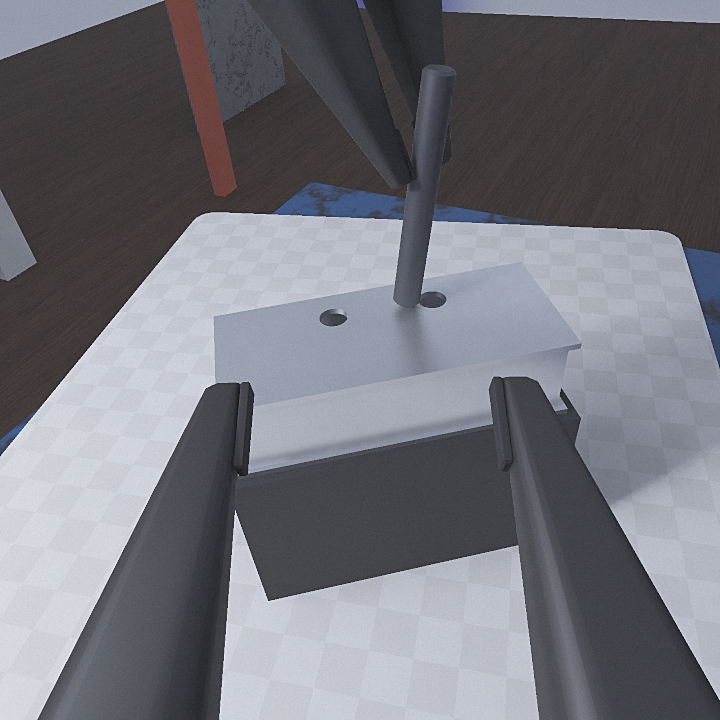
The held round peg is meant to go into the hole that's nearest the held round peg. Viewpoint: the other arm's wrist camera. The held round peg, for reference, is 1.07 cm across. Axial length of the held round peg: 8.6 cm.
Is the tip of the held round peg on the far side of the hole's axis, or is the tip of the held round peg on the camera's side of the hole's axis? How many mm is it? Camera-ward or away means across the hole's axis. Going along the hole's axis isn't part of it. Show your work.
Lower end at (406, 301), hole at (432, 299)
Gap along the axis ≈ 2.4 mm
Pushed straight in, it lands at (406, 306)
Its miss has a component of 6.1 px towards the camera
Scale that way ≈ 1.49 px/mm
Offset = 6.1 / 1.49 = 4.1 mm
So: camera's side, 4.1 mm

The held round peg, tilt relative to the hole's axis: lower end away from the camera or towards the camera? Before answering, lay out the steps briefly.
If it were straight, the held round peg would be seen about 54° from end-on
It's seen about 58° from end-on
Its tail end leans 58 - 54 = 4° away from the camera, so its lower end points towards the camera
So: towards

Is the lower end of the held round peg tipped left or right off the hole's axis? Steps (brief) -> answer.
Lower end at (406, 301)
50 mm back along its center line: (423, 180)
If it were straight, that would be at (402, 184)
The difference has a component of 21.1 px right
At about 2.9 px/mm, that's 21.1 / 2.9 = 7.3 mm
Its tail end leans asin(7.3 / 50) = 8° that way, so its lower end points left
So: left

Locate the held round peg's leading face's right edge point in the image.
(416, 302)

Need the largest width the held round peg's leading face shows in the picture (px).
21 px

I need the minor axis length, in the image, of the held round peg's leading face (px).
11 px

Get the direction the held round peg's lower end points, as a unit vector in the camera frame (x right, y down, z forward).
[-0.07, 0.78, 0.62]
